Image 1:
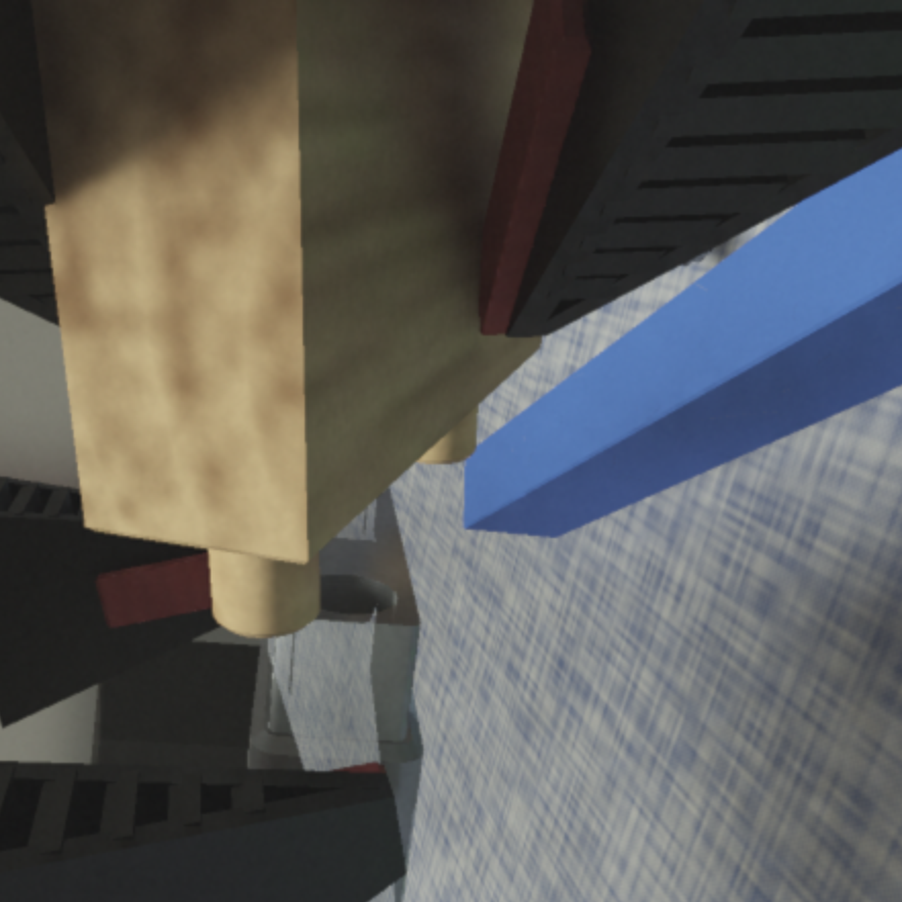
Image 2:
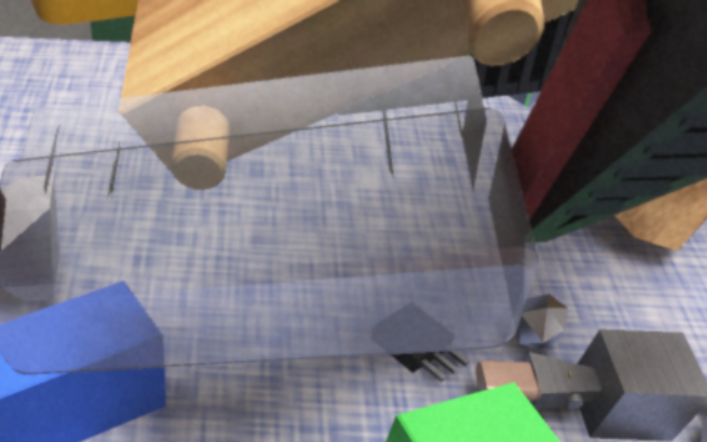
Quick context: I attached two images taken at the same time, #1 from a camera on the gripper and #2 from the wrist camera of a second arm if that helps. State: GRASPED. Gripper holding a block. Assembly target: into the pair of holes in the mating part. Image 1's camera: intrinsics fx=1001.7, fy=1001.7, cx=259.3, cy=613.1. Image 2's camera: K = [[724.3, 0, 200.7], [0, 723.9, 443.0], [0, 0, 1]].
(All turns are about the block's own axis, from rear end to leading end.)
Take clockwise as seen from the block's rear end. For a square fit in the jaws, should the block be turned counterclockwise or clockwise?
counterclockwise

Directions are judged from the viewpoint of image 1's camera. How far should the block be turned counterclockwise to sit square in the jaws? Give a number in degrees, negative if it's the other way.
23

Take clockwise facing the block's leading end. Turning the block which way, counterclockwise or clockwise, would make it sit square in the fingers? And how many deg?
clockwise, 23°
